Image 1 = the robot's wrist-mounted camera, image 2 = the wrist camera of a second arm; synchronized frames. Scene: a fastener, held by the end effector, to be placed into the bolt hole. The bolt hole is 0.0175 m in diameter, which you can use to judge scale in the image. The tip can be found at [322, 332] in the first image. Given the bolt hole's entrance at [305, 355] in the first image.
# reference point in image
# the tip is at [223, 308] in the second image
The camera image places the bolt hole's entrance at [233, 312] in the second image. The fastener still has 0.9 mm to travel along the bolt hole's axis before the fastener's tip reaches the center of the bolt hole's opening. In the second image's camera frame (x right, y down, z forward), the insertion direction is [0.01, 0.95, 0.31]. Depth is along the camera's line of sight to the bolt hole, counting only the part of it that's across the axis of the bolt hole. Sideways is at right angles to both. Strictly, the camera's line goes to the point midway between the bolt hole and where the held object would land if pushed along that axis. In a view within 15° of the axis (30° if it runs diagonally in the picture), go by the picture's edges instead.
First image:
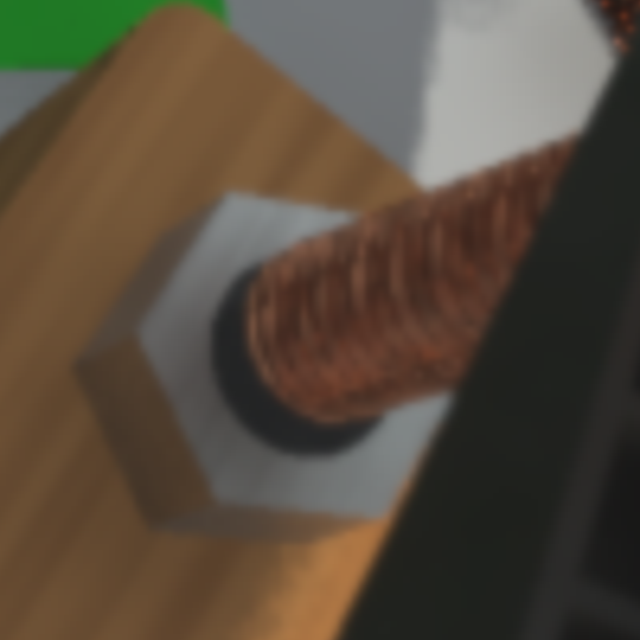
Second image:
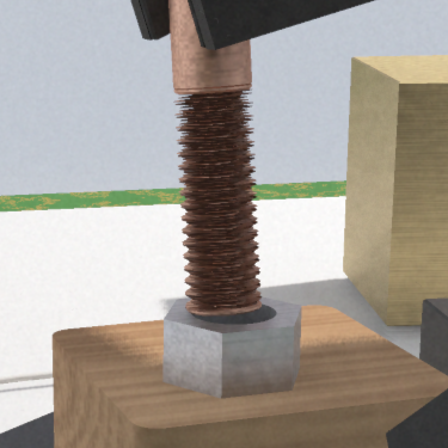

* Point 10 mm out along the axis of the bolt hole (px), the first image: [363, 327]
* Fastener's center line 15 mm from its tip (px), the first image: [427, 296]
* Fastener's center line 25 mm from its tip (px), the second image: [217, 186]
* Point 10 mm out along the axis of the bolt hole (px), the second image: [234, 264]
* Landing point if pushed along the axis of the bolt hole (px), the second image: [223, 313]
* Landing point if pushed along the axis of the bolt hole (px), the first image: [317, 335]

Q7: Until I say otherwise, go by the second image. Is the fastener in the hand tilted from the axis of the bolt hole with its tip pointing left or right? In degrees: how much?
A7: 4° right

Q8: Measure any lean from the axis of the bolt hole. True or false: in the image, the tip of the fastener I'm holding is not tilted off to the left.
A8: True

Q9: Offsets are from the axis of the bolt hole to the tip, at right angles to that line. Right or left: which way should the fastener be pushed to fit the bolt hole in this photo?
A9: It should be pushed to the right.

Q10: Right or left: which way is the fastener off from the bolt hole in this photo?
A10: It's off to the left.

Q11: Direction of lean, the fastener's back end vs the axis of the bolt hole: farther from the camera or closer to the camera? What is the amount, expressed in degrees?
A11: 5° farther

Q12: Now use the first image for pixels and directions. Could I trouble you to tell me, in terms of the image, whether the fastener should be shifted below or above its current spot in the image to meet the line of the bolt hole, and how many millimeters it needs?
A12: Below, 1.1 mm

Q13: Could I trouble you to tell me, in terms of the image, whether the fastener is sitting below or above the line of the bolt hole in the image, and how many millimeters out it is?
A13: Above, 1.1 mm
